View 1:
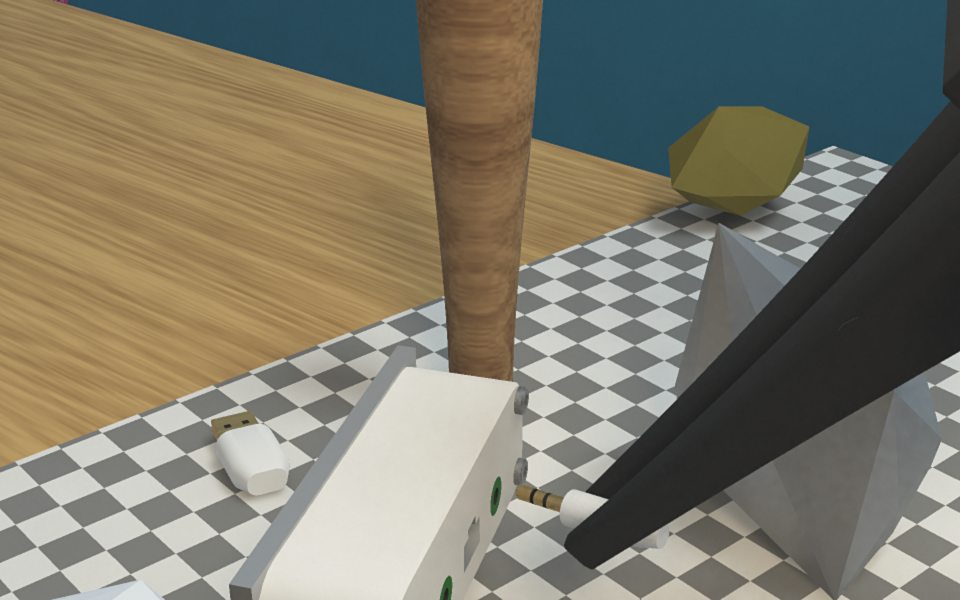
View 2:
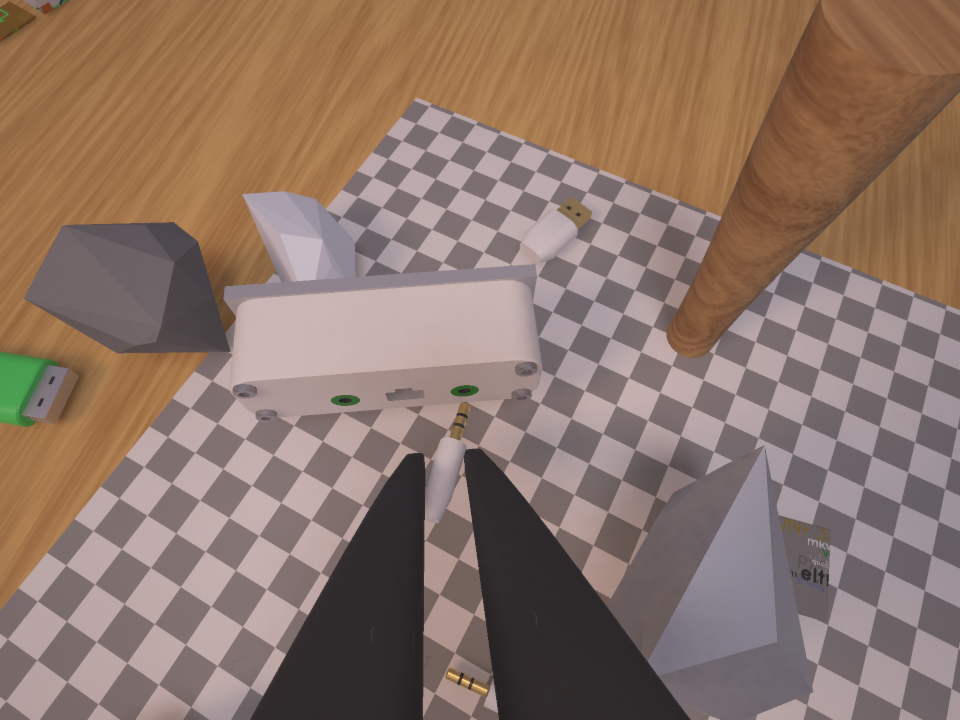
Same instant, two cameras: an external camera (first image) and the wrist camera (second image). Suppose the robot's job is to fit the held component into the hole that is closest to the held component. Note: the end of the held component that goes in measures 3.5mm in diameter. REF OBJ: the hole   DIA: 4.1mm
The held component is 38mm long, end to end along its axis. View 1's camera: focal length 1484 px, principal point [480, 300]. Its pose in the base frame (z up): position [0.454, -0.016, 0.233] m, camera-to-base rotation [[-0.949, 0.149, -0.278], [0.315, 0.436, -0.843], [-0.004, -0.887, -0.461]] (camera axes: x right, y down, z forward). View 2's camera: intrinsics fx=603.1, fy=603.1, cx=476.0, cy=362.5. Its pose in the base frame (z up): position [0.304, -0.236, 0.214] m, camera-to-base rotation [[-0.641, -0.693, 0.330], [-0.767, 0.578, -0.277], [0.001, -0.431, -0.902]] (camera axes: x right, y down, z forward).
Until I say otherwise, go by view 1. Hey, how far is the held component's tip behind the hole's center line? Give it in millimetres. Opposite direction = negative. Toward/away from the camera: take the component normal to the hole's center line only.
-1
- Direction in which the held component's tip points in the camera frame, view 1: [-0.80, -0.18, 0.57]
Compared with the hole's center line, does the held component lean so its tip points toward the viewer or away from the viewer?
Away
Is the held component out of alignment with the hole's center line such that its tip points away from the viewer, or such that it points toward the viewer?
Away
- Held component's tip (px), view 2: [465, 403]
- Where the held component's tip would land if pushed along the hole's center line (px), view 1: [495, 487]
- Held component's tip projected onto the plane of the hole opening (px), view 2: [464, 387]
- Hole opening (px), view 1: [495, 496]
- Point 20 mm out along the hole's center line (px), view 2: [469, 451]
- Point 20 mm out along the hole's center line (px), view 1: [581, 510]
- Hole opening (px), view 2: [464, 390]
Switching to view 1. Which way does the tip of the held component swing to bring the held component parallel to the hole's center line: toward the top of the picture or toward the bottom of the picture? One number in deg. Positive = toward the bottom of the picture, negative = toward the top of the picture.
7
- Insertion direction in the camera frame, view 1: [-0.96, -0.13, 0.25]
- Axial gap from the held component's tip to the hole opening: 5 mm
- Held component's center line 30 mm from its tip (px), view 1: [632, 526]
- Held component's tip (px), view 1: [518, 491]
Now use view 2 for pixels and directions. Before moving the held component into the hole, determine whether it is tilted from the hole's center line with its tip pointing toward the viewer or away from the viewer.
Away
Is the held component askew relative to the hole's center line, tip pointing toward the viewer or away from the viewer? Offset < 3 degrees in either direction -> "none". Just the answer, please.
Away
